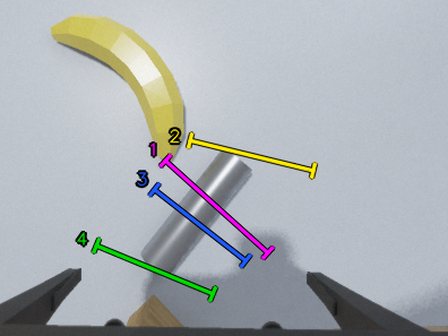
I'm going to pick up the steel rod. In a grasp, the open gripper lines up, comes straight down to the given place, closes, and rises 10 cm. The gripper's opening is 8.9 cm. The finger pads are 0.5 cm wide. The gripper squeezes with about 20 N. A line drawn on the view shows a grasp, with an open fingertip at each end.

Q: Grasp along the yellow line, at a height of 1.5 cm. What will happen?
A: A finger catches its edge, and pushes it aside.
